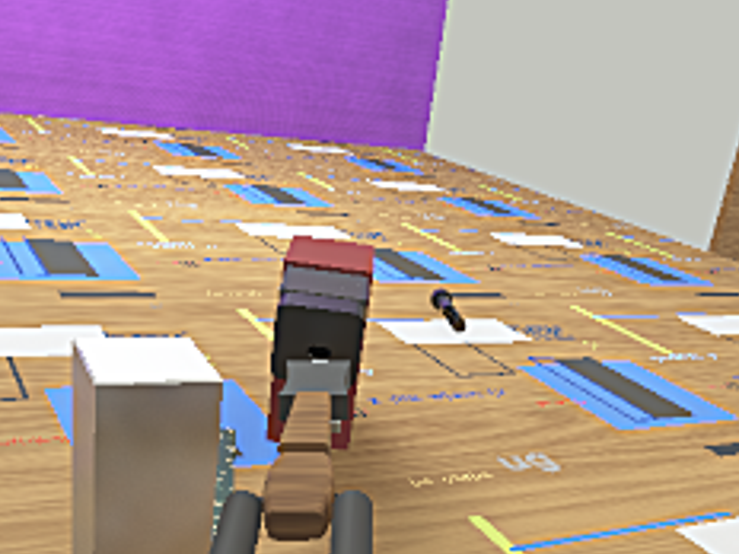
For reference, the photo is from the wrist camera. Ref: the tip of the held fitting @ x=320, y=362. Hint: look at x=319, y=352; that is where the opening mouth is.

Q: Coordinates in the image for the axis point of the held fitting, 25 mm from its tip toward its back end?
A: x=315, y=392

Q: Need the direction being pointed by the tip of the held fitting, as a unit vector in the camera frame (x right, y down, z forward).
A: [-0.01, -0.42, 0.91]

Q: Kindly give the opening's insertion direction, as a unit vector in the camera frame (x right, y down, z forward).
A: [-0.01, -0.42, 0.91]

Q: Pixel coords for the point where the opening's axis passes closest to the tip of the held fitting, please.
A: x=317, y=365

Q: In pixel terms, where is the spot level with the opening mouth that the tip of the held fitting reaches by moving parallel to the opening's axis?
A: x=322, y=349

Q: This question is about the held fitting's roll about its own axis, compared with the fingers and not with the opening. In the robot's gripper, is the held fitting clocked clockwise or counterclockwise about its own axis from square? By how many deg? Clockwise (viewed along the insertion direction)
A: Hard to tell from this view: probably between 18.0° clockwise and 18.0° counterclockwise. I'd look again from closer, or from another side.

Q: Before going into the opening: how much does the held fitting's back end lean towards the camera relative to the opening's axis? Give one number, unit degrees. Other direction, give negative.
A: 0.0

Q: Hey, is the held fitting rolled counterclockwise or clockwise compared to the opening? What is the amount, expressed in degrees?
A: Hard to tell from this view: somewhere between 17.0° clockwise and 19.0° counterclockwise. A closer look or another angle would help.

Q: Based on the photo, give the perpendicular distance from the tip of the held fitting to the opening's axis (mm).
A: 1.5
